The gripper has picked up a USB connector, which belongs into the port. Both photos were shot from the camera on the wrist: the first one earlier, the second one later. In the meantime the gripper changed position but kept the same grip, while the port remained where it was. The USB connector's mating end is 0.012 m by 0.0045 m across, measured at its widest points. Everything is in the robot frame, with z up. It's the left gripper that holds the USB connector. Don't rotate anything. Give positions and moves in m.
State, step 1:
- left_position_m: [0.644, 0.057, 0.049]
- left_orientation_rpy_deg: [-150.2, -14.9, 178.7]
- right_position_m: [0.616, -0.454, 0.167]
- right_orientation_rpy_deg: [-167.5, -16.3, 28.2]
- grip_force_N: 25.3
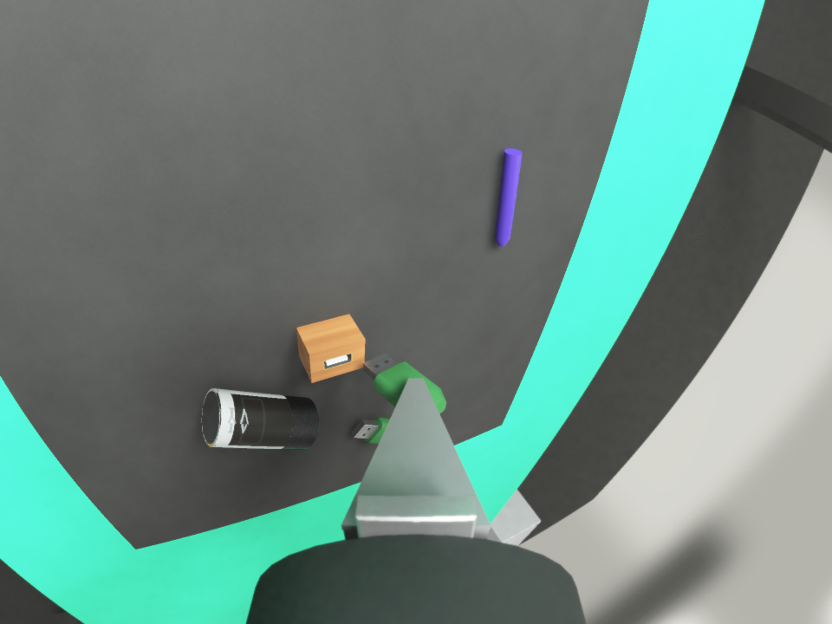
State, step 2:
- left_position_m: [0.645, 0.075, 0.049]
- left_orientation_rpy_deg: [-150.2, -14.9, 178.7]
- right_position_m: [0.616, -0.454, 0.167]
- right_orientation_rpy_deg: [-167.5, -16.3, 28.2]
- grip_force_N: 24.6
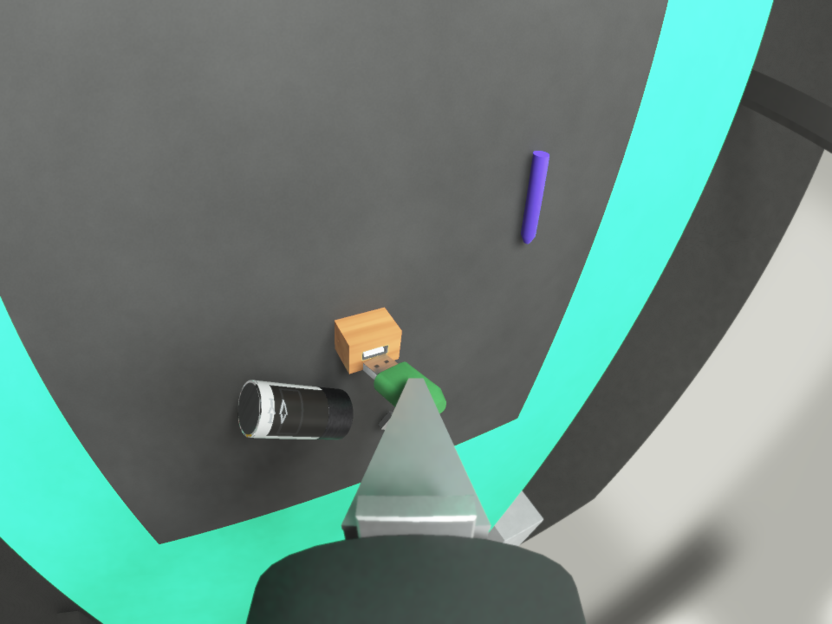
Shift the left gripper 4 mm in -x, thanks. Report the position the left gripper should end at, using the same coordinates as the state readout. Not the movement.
[0.641, 0.075, 0.049]

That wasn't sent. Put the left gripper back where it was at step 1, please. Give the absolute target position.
[0.644, 0.057, 0.049]
